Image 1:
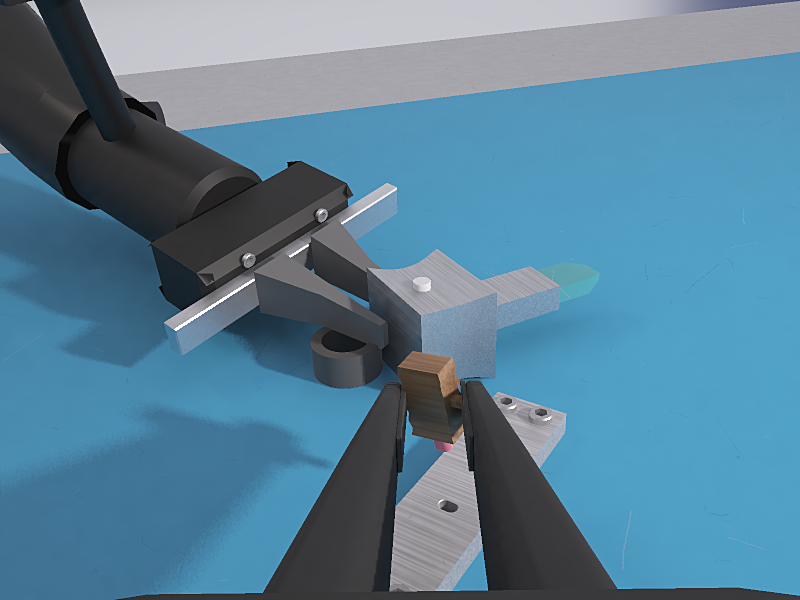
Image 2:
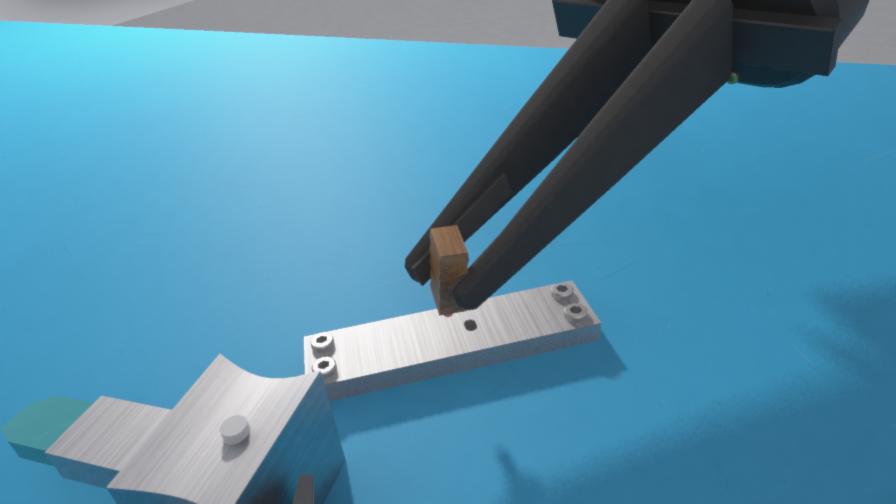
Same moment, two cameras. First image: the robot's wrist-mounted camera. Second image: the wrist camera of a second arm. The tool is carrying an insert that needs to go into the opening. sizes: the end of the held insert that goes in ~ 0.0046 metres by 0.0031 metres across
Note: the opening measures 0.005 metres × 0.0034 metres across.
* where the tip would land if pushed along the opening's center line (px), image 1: (444, 481)
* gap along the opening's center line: 10.9 mm

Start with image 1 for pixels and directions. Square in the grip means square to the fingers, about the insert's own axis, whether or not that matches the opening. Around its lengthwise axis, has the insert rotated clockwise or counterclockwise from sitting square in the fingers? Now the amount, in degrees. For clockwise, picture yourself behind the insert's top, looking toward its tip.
clockwise, 31 deg
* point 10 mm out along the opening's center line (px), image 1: (447, 474)
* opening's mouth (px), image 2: (470, 325)
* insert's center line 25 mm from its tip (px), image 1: (425, 364)
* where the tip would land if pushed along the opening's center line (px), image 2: (450, 341)
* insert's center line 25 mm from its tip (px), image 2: (448, 242)

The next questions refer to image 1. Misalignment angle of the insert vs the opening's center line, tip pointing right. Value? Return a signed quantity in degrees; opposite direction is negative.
9

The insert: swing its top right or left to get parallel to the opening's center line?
right
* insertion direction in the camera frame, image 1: [0.04, 0.87, 0.48]

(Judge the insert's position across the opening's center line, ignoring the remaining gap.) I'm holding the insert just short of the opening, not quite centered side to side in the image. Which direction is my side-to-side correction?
Rightward.

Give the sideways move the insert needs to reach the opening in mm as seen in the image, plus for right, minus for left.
+0.7 mm

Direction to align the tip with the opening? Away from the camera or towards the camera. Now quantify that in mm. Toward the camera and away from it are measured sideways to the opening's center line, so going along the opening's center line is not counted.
towards, 8.8 mm

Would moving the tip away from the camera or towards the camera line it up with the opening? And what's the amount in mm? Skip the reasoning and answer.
towards, 8.8 mm
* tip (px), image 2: (447, 311)
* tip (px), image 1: (444, 447)
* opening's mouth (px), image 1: (448, 505)
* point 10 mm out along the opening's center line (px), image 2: (468, 298)

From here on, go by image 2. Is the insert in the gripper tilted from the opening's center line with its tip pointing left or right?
left

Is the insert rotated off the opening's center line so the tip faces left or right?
left
